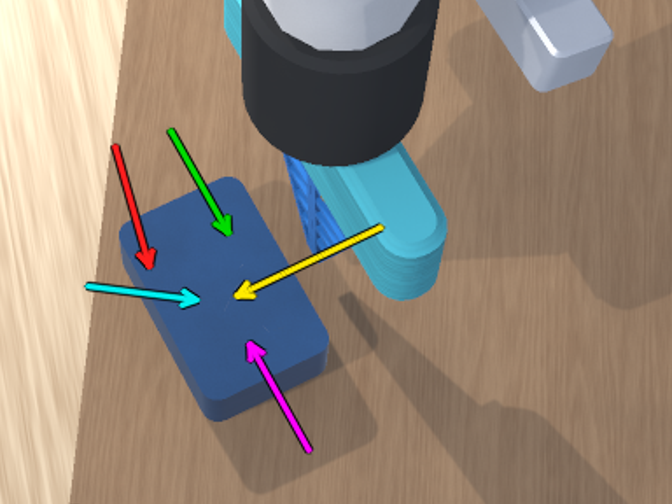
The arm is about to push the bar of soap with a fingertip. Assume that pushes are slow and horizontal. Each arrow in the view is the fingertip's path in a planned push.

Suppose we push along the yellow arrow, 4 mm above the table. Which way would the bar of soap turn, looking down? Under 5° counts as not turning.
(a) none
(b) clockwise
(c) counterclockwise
a
